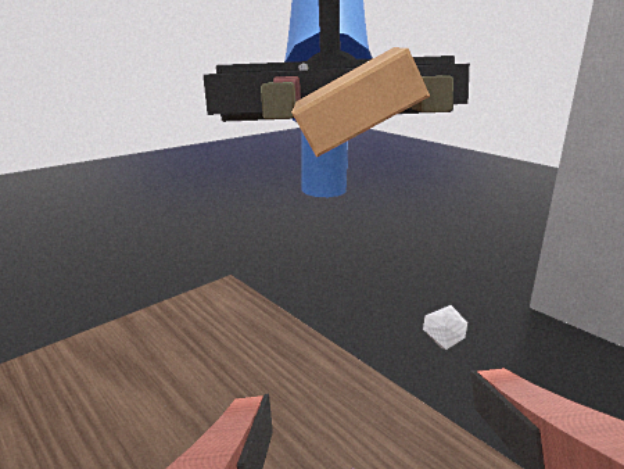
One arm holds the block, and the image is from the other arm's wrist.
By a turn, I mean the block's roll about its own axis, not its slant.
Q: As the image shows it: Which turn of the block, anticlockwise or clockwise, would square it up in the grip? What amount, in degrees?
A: Clockwise, 26 degrees
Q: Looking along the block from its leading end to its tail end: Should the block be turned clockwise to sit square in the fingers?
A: Yes
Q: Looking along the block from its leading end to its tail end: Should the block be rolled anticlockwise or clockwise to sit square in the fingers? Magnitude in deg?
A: Clockwise, 26 degrees
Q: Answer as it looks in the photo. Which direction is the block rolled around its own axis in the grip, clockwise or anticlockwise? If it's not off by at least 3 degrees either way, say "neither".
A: Anticlockwise
